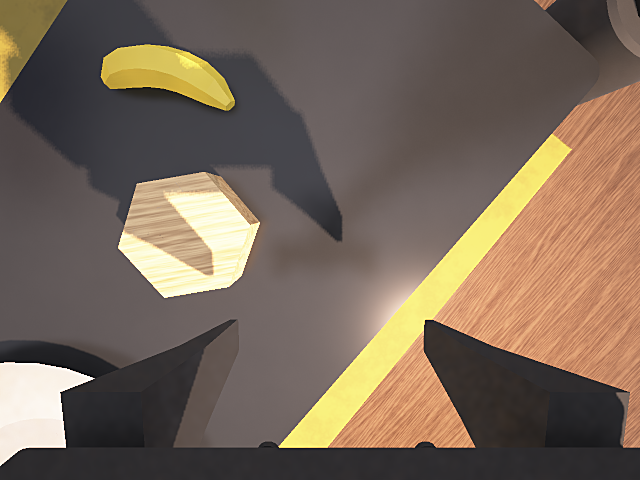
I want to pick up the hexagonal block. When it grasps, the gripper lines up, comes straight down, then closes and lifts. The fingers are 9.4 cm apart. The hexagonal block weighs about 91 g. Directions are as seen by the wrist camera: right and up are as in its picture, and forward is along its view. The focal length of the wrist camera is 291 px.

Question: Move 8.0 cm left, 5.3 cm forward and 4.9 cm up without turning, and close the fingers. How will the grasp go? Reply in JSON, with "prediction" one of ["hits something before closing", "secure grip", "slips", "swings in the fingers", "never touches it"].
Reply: {"prediction": "hits something before closing"}

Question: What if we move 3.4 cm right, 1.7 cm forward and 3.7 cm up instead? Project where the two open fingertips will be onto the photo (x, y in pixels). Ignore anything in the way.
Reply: [307, 260] and [473, 260]

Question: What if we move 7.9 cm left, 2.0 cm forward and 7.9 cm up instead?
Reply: [111, 185] and [273, 186]
